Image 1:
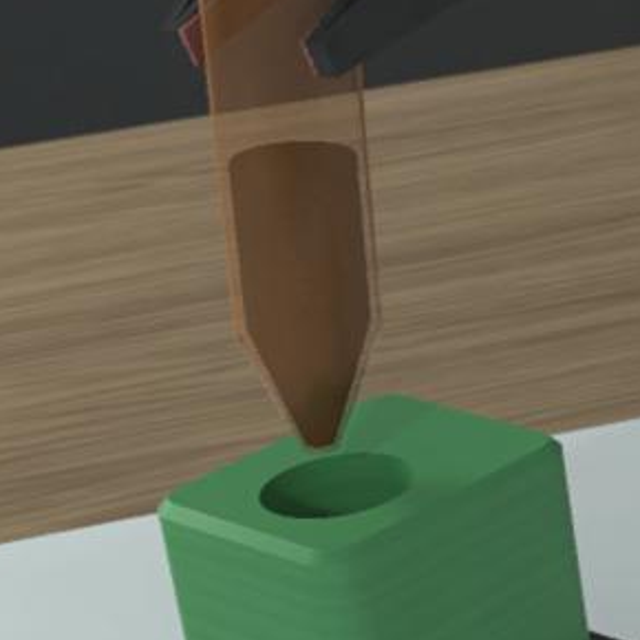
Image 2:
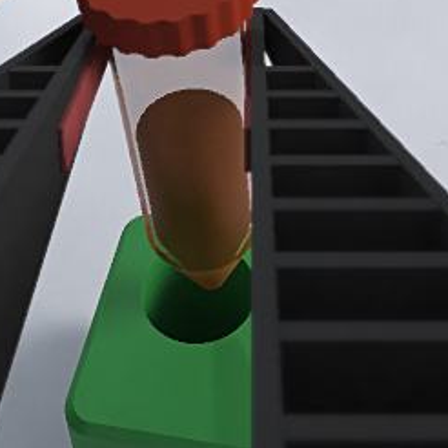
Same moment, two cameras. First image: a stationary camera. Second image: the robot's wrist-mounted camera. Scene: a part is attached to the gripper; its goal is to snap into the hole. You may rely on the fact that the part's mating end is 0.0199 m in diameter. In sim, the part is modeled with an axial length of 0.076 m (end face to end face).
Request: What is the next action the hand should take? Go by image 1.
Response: Tilt the part's top 4 deg left, pivoting on its bottom. Shift the part 1.4 mm right and 2.3 mm toward the camera. Then slide it straight in.
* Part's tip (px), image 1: (320, 447)
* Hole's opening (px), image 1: (337, 485)
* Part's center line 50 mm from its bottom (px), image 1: (287, 100)
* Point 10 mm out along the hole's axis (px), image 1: (326, 419)
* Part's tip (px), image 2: (211, 277)
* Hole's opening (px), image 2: (198, 290)
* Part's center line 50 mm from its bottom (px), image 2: (184, 93)
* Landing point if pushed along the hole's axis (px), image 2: (212, 294)
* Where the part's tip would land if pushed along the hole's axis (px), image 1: (326, 480)
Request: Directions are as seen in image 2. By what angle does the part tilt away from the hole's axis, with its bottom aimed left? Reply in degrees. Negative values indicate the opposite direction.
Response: -3
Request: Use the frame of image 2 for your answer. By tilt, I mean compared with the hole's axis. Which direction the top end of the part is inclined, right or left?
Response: It is inclined to the left.
